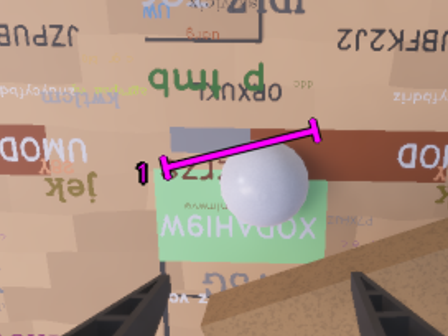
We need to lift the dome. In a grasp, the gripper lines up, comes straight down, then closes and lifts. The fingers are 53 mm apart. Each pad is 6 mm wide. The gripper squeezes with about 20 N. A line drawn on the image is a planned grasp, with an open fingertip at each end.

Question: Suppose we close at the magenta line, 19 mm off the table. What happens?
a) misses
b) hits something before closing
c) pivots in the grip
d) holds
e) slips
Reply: a
